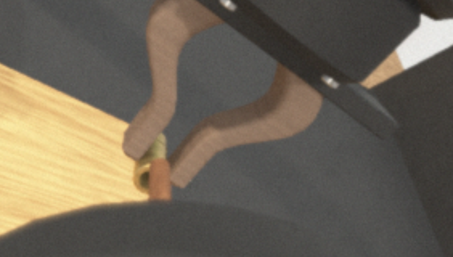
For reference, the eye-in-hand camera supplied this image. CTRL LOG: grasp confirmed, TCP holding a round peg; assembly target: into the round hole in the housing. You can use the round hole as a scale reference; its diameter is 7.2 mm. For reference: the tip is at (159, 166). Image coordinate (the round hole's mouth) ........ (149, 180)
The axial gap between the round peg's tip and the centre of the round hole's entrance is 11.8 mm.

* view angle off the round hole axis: 31°
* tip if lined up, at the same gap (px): (149, 200)
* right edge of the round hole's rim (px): (161, 180)
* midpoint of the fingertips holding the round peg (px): (159, 256)
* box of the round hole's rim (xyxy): [138, 170, 161, 190]
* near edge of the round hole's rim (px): (150, 170)
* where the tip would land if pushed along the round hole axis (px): (159, 147)
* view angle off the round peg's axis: 24°
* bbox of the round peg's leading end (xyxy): [151, 159, 167, 173]
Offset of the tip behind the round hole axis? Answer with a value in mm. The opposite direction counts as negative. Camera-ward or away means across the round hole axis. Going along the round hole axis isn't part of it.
-12
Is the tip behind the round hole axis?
no
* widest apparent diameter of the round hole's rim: 22 px
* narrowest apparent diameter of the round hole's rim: 19 px
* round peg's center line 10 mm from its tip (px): (159, 181)
